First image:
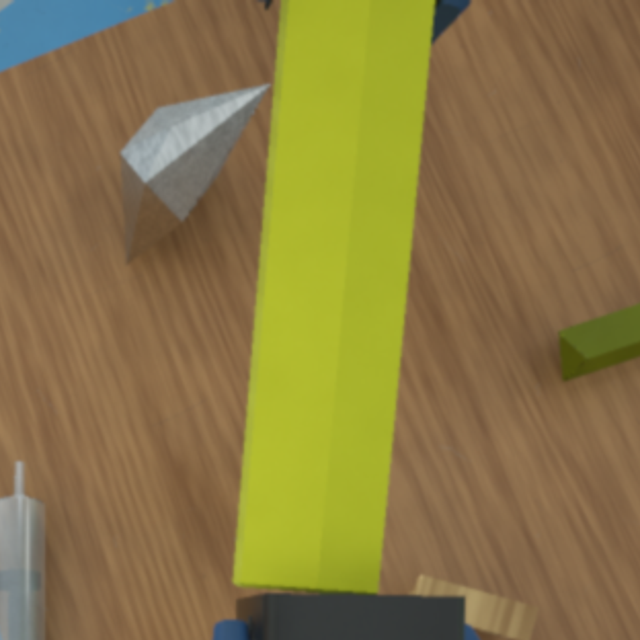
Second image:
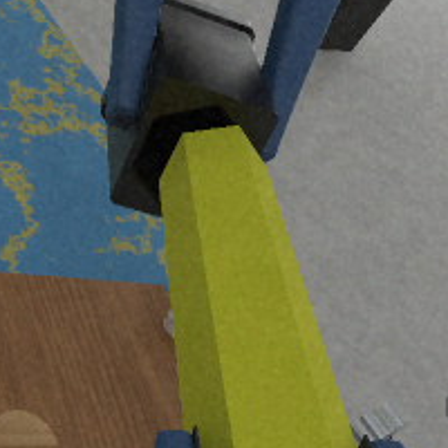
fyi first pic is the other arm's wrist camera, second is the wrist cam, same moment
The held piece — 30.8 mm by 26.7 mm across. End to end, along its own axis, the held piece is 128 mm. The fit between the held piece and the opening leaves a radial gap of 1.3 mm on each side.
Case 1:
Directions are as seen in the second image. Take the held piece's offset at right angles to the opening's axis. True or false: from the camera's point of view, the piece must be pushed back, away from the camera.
False
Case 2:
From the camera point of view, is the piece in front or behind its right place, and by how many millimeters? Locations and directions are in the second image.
Behind, 5 mm
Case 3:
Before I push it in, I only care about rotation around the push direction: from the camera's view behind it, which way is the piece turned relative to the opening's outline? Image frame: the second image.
Clockwise
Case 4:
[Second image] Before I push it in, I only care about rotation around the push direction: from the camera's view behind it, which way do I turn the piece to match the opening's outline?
Counterclockwise
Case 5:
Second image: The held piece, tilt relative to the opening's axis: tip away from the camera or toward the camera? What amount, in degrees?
5 degrees away
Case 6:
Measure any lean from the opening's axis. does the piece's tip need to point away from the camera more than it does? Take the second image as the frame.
no
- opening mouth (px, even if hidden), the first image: (335, 598)
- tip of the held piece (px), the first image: (300, 591)
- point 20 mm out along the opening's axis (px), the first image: (337, 500)
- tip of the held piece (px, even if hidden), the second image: (211, 172)
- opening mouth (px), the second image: (190, 160)
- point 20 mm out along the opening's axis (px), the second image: (198, 199)
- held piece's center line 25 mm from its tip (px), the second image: (220, 215)
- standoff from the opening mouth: 1 mm
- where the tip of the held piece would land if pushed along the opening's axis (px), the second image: (211, 170)
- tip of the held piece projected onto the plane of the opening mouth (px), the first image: (300, 597)
